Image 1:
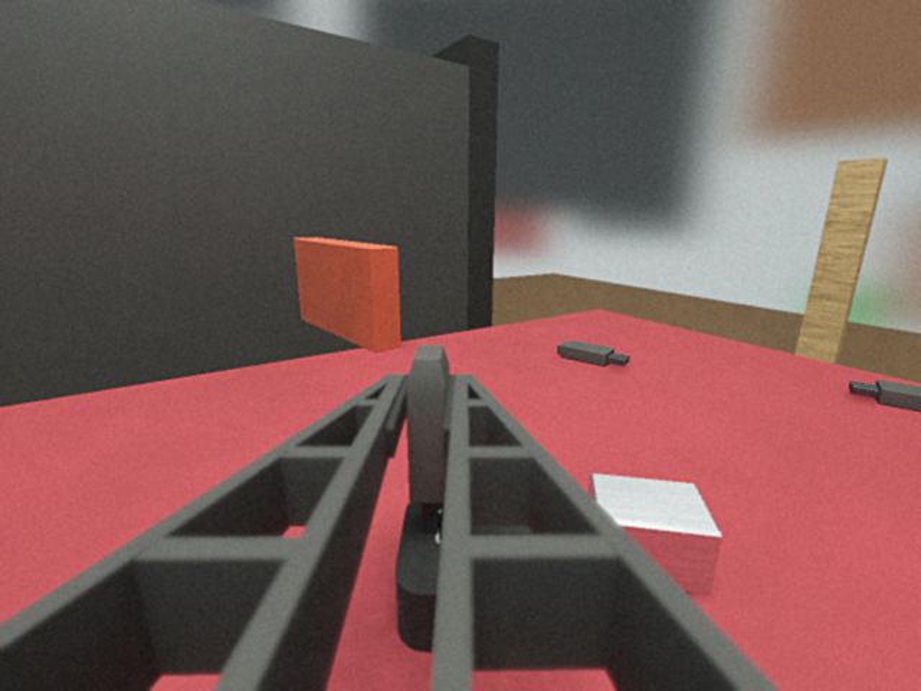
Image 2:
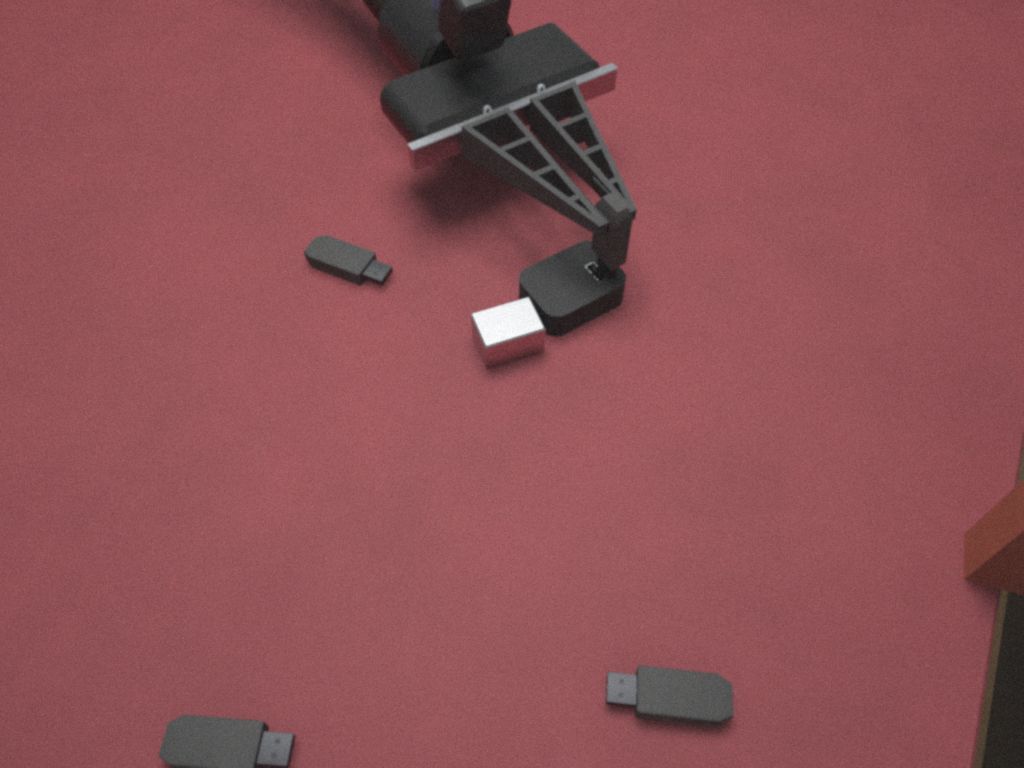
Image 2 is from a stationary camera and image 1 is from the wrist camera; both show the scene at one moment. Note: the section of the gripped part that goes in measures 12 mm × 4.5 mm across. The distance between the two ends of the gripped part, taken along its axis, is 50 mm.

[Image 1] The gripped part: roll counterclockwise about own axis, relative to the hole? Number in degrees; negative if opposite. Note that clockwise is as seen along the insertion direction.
-1
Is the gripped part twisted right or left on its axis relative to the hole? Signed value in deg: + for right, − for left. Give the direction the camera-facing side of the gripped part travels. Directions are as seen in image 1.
-1
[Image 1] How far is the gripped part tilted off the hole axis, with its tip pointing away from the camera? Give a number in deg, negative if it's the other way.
0
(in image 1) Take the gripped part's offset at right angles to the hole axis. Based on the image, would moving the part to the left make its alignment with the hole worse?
Yes
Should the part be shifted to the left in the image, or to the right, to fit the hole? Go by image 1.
It should be shifted to the right.
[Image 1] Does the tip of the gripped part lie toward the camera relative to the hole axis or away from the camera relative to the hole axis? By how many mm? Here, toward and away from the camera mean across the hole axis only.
away, 3 mm
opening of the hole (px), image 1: (448,525)
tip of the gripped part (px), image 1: (431,519)
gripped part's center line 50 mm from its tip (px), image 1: (428,351)
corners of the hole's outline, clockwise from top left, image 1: (439,510), (457,510), (457,541), (438,542)
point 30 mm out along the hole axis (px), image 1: (447,428)
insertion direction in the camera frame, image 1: [-0.01, 0.96, 0.27]
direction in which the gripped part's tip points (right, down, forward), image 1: [-0.01, 0.96, 0.27]
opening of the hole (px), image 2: (596,271)
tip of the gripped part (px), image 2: (606,271)
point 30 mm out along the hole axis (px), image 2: (600,232)
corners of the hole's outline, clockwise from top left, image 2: (585,266), (593,262), (607,277), (599,281)
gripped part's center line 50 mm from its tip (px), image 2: (615,202)
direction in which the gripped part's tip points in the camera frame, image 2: [0.00, 0.56, 0.83]
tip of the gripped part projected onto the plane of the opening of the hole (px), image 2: (606,271)
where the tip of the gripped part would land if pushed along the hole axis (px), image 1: (431,519)
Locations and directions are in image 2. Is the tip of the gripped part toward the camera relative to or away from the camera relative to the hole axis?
away
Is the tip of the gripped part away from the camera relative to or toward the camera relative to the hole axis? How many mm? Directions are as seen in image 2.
away, 1 mm
